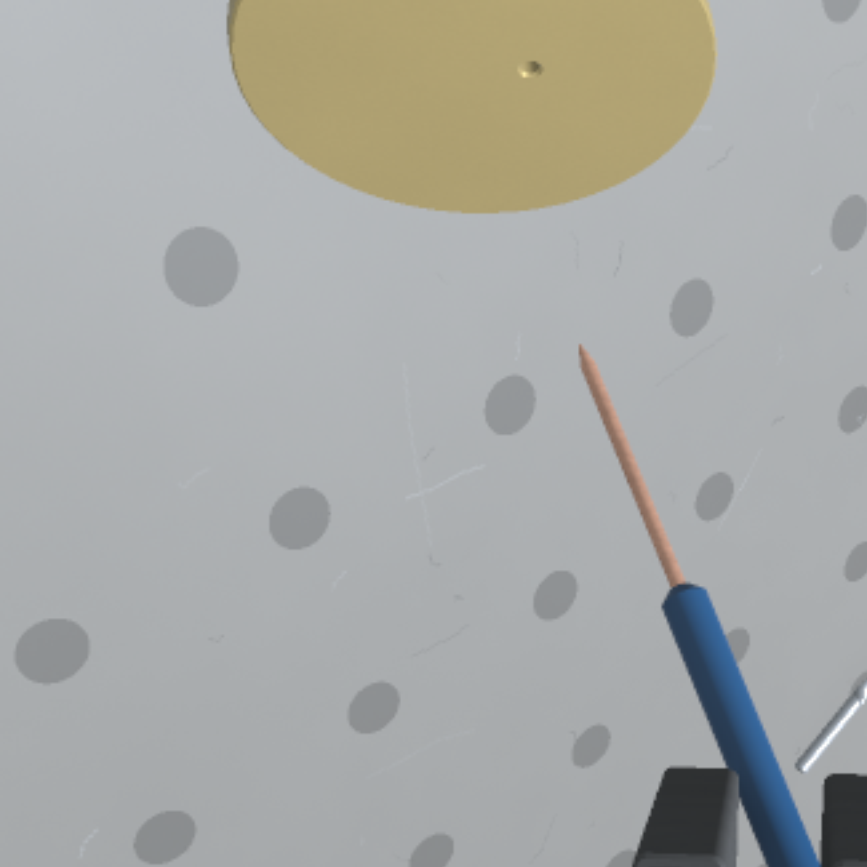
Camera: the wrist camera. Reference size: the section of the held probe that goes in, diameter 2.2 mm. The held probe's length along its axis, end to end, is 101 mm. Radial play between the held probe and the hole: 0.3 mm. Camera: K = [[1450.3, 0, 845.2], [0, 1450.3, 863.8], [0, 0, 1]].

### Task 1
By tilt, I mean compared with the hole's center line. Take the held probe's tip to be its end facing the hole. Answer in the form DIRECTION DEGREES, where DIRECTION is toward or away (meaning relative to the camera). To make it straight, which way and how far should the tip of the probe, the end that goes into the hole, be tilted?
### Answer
toward 2

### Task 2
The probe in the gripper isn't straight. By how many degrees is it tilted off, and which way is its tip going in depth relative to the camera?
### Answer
2°, tip away from the camera

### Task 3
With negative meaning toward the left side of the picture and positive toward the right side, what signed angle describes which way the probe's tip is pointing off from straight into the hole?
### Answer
-13°

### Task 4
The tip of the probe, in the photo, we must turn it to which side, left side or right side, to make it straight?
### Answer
right

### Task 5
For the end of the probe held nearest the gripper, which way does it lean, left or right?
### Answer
right

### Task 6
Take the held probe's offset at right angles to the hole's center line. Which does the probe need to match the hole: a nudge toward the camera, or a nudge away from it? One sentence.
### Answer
It needs a nudge away from the camera.

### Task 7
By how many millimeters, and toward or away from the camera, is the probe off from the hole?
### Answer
2 mm toward the camera.

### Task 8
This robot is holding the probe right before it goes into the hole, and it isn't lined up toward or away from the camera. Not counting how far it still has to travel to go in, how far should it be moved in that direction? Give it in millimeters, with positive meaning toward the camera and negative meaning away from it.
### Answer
-2 mm

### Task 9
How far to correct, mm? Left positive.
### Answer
1 mm
